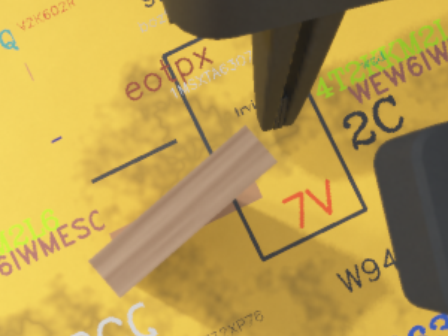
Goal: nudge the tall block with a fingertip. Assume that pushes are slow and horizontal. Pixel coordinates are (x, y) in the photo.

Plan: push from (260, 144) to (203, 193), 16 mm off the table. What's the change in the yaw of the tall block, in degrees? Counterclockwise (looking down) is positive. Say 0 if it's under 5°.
0
